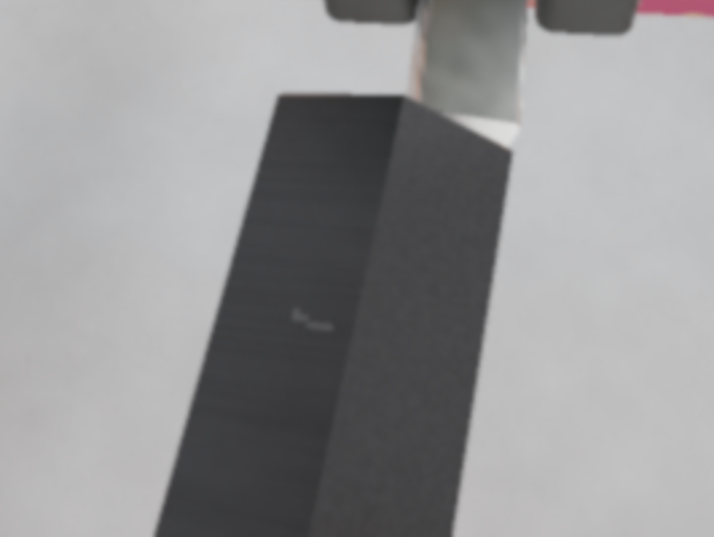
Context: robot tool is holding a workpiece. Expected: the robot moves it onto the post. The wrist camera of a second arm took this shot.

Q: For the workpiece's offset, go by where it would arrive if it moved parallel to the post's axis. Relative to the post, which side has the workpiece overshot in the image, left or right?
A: Left
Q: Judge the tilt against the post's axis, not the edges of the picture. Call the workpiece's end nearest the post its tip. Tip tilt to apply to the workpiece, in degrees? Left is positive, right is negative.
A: +5°
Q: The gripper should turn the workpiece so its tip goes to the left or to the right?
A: So the tip goes to the left.
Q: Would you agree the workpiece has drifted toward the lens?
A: Yes
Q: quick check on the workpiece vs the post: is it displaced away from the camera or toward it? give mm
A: toward the camera, 3.2 mm
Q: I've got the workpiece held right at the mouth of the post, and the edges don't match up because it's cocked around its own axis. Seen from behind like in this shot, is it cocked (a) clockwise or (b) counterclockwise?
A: b
